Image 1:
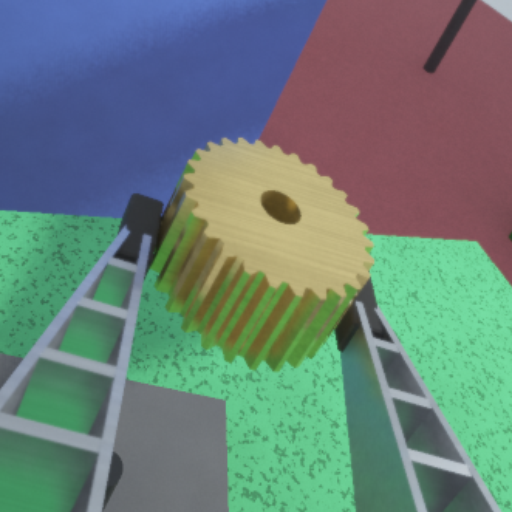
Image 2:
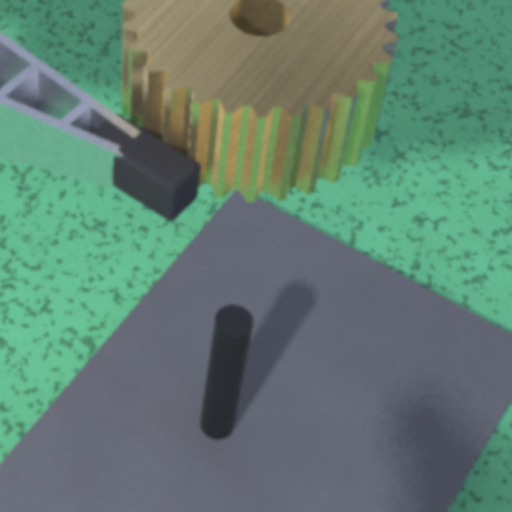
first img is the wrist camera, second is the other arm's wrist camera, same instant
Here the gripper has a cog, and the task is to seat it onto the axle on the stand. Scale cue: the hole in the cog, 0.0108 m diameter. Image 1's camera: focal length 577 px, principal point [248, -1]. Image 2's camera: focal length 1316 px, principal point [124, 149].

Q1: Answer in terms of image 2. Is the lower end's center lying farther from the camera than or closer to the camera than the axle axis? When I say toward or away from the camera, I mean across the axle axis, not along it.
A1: closer
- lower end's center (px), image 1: [242, 274]
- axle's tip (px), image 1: [107, 467]
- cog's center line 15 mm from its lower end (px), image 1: [267, 231]
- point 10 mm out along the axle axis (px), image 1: [117, 447]
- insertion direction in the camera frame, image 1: [-0.38, 0.87, 0.33]
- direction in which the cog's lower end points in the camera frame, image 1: [-0.40, 0.86, 0.33]
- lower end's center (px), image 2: [248, 101]
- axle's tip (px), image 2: [234, 320]
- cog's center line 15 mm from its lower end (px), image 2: [255, 46]
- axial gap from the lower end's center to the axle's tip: 85.3 mm
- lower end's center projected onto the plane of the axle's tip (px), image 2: [213, 344]
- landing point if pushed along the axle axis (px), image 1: [136, 474]
